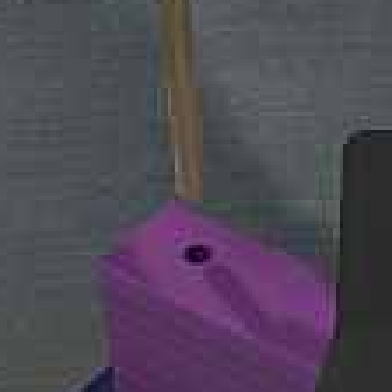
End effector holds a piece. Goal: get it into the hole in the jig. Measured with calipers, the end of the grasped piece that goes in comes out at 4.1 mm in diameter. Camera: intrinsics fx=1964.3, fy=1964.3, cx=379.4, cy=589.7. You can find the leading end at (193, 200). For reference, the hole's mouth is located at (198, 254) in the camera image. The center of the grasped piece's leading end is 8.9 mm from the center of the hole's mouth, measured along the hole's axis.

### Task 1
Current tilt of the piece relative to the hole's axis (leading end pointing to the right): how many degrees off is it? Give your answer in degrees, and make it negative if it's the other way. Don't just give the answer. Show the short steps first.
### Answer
Leading end at (193, 200)
20 mm back along its center line: (181, 78)
If it were straight, that would be at (180, 78)
The difference has a component of 0.9 px to the right
At about 7.6 px/mm, that's 0.9 / 7.6 = 0.1 mm
Its top leans asin(0.1 / 20) = 0° that way
So: 0
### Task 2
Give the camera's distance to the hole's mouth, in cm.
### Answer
28.6 cm
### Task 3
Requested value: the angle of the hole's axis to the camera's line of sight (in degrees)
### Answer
51
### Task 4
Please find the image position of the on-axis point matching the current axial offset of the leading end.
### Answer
(193, 204)
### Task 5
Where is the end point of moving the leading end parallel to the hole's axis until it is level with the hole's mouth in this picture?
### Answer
(198, 250)
